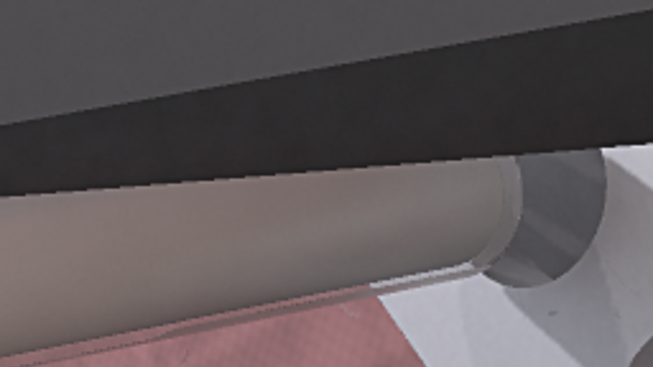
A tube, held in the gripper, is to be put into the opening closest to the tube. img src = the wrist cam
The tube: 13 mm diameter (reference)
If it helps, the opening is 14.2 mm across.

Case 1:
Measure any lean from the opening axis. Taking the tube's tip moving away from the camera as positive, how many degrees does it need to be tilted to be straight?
-4°

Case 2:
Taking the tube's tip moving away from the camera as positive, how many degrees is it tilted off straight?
4°

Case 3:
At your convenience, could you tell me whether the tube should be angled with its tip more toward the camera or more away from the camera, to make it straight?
Toward

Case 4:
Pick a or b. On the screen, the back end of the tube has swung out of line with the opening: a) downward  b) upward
a

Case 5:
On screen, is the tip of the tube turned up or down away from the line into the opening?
up

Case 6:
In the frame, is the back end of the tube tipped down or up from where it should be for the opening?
down

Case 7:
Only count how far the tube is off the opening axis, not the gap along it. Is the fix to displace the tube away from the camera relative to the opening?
No
